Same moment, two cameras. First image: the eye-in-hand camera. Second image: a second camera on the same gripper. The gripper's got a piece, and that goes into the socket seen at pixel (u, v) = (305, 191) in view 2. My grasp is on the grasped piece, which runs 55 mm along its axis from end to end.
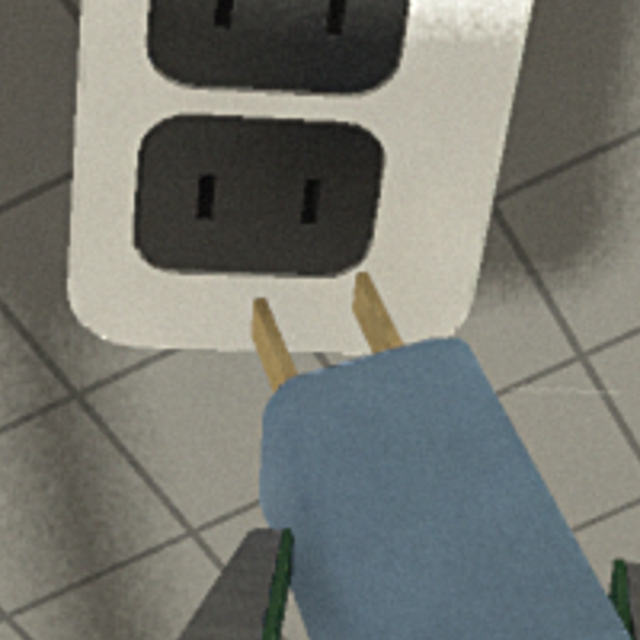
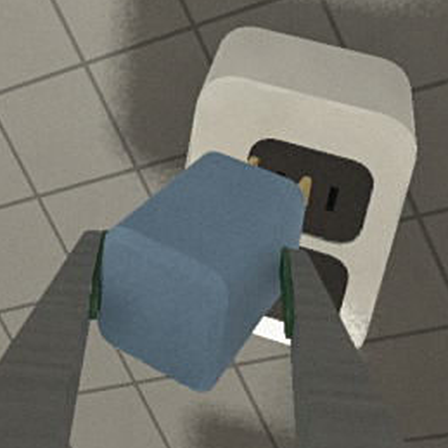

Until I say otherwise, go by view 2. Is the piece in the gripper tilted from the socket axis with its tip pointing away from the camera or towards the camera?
away

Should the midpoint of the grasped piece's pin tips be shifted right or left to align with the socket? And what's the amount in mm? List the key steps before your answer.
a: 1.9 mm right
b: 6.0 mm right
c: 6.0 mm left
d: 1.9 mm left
Tip at (280, 179), socket at (305, 191)
Gap along the axis ≈ 8.9 mm
Pushed straight in, it lands at (284, 156)
Its miss has a component of 26.0 px left
Scale that way ≈ 4.34 px/mm
Offset = 26.0 / 4.34 = 6.0 mm
=> b

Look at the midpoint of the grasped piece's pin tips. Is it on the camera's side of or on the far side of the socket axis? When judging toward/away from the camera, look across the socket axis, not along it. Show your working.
View 2: tip at (280, 179), socket at (305, 191)
View 1: tip at (308, 301), socket at (258, 199)
Let g be the gap along the axis, d the offset away from view 2's camera, and s the offset to the right in view 2
s ≈ -6.0 mm
In view 2 it looks -1.5 mm out along the axis: 0.59 g + 0.81 d + 0.02 s = -1.5
In view 1 it looks 12.2 mm out along the axis: 0.6 g - 0.8 d - 0.04 s = 12.2
Solving: g = 9.0 mm, d = -8.2 mm
=> camera's side
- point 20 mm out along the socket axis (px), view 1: (261, 312)
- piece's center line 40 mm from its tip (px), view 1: (445, 603)
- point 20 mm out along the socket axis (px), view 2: (297, 249)
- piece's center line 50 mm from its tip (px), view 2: (167, 298)
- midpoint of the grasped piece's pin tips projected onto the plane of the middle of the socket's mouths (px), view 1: (305, 252)

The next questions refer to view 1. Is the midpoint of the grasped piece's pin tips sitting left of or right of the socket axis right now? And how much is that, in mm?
right, 5.3 mm

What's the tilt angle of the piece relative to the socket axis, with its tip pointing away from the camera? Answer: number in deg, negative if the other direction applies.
-9

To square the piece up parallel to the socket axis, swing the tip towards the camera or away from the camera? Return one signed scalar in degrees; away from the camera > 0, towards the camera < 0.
+9
